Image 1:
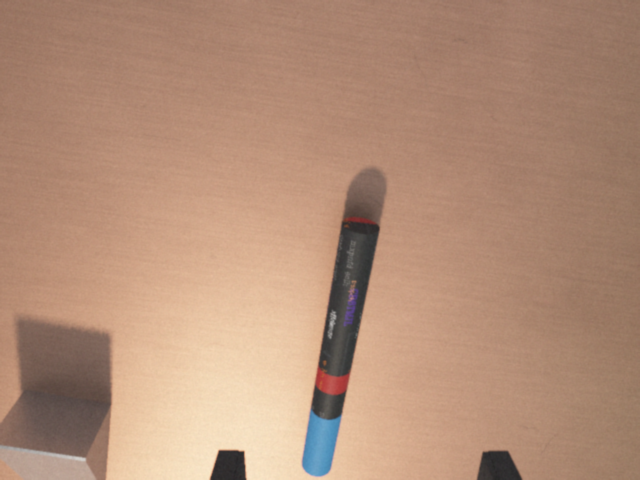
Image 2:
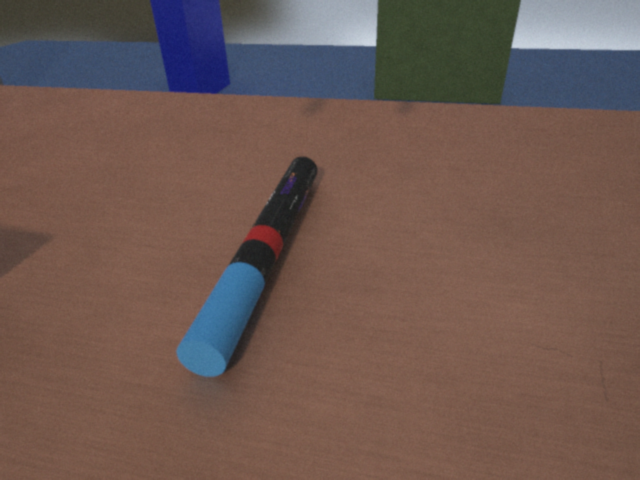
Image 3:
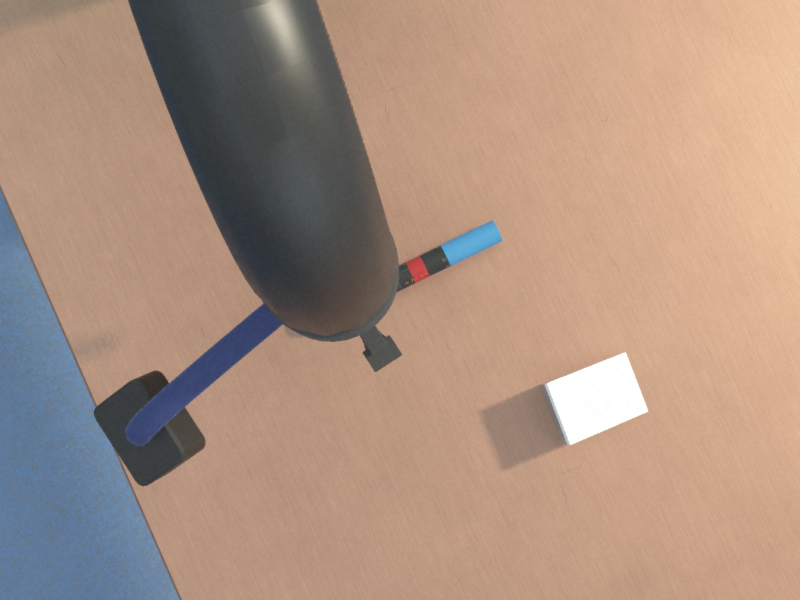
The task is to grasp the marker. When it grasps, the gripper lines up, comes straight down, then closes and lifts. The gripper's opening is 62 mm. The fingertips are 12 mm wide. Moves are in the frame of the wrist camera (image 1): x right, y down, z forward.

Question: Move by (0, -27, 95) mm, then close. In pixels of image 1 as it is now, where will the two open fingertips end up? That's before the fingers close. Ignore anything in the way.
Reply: (276, 313) and (414, 314)

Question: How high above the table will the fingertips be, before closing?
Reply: 7 mm

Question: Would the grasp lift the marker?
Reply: Yes.

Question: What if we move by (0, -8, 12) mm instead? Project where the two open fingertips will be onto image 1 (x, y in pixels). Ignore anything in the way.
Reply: (252, 420) and (465, 420)

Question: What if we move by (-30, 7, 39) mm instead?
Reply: (174, 436) and (355, 437)

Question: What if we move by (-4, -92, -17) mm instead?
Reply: (220, 103) and (486, 106)
